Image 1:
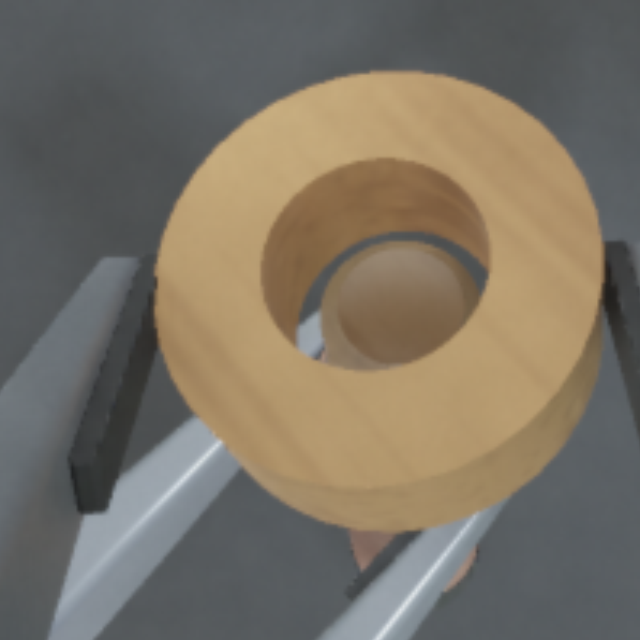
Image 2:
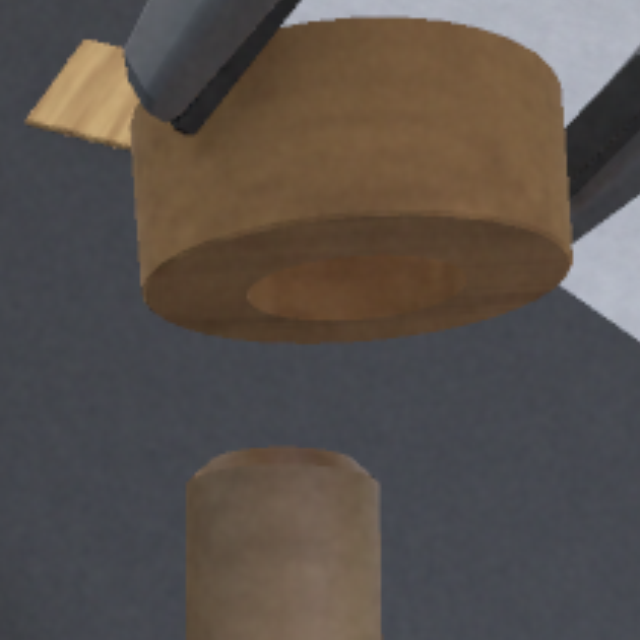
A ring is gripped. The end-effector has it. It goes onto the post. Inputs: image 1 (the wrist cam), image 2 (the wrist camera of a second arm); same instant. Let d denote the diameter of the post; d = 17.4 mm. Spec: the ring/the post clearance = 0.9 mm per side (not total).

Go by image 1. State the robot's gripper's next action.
Swing the ring's back end 7 deg right, pivoting on its leading end. Move the ring 8 mm away from the camera. Then slide it straight on.
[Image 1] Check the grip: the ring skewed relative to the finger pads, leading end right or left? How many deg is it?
7 deg right
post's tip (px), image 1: (400, 305)
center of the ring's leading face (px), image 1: (399, 324)
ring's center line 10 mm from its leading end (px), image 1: (382, 279)
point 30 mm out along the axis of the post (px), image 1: (391, 156)
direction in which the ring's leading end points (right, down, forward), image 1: [0.12, 0.53, 0.84]
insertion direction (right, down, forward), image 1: [0.00, 0.55, 0.83]
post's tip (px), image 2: (282, 466)
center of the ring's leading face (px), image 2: (356, 290)
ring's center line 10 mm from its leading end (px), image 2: (349, 175)
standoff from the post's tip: 14 mm
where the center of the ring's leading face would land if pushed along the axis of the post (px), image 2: (358, 451)
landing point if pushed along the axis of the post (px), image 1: (403, 381)
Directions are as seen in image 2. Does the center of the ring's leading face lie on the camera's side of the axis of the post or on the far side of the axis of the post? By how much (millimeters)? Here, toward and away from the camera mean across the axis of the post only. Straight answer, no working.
5 mm to the camera's side
